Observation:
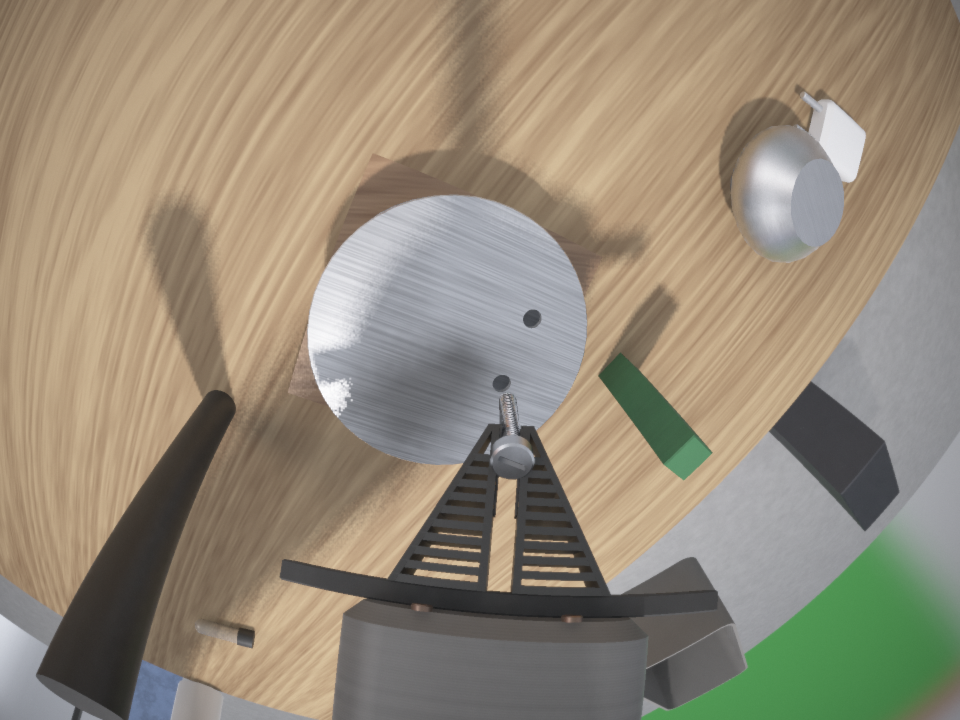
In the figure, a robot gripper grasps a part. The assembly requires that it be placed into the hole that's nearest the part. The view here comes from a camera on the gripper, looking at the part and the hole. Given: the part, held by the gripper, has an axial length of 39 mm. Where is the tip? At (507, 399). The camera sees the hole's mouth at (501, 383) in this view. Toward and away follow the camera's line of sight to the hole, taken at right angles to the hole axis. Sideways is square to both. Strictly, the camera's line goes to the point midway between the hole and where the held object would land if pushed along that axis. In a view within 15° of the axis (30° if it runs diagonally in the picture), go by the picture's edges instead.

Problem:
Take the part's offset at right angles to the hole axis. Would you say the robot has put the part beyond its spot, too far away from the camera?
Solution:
No
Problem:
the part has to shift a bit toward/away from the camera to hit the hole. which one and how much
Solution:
away, 1.9 mm
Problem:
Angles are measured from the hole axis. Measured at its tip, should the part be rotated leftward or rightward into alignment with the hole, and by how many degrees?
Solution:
Leftward, 10°
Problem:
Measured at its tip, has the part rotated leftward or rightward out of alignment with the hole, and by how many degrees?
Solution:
Rightward, 10°
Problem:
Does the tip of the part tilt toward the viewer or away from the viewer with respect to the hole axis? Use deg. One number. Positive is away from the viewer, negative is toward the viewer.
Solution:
7
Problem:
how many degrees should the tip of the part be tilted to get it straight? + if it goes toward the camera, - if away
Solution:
+7°
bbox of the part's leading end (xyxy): [499, 392, 516, 407]
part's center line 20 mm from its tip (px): (509, 427)
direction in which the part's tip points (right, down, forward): [0.03, -0.33, 0.94]
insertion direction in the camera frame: [-0.19, -0.35, 0.92]
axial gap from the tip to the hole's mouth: 16.2 mm
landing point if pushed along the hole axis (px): (496, 381)
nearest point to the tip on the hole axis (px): (513, 402)
